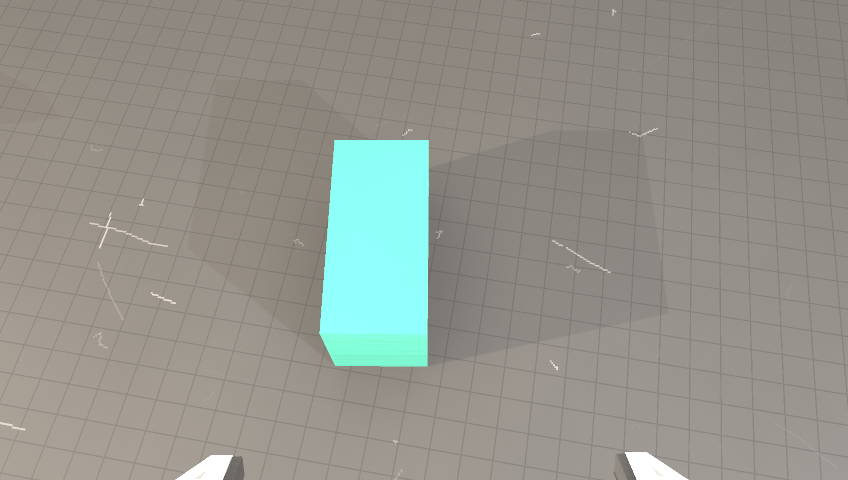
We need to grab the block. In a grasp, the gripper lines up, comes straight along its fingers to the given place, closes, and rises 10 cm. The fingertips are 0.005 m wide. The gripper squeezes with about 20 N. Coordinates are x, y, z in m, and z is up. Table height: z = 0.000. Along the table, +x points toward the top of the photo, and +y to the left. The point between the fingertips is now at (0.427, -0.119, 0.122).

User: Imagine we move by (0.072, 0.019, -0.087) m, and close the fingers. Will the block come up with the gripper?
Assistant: Yes

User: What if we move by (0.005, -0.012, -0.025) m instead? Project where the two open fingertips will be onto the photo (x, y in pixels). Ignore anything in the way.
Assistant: (322, 456) and (635, 454)

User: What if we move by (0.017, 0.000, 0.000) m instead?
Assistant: (253, 378) and (604, 375)
